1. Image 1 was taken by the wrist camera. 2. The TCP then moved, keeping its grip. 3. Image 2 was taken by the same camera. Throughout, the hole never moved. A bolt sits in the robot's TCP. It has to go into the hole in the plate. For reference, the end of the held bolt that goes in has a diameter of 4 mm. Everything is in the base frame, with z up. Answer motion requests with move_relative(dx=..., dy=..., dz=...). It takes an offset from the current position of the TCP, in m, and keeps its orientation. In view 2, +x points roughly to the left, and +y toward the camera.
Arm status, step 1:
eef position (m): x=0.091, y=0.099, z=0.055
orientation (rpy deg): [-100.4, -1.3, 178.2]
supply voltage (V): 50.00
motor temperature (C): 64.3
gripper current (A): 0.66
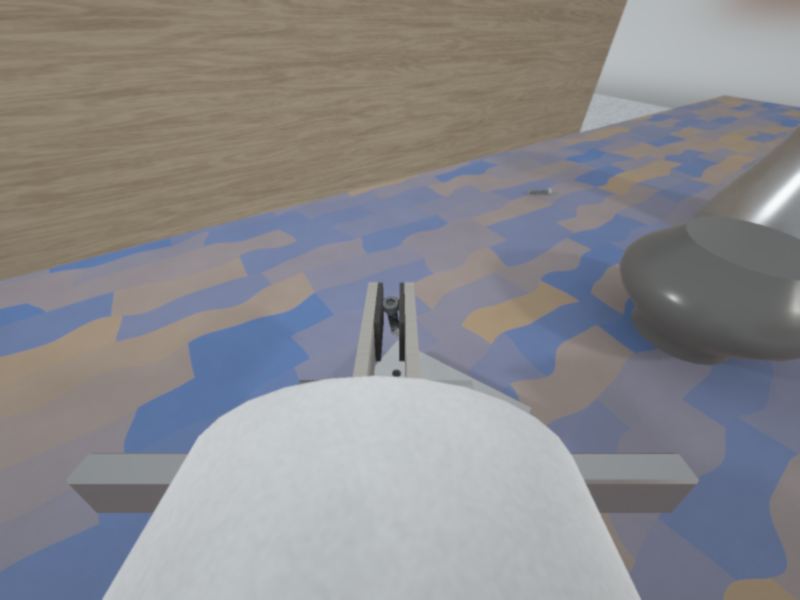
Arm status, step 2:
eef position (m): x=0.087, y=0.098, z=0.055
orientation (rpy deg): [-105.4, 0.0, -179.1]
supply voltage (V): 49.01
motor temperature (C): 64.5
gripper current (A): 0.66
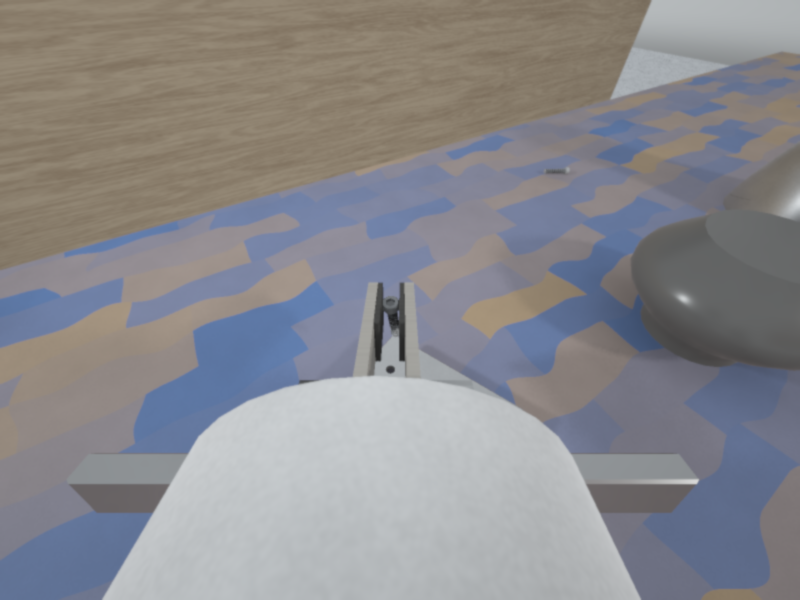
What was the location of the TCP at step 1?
x=0.091, y=0.099, z=0.055
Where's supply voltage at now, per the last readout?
49.01 V
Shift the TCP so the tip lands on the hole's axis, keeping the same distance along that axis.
move_relative(dx=0.003, dy=0.003, dz=0.000)
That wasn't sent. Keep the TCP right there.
move_relative(dx=0.000, dy=0.000, dz=0.000)
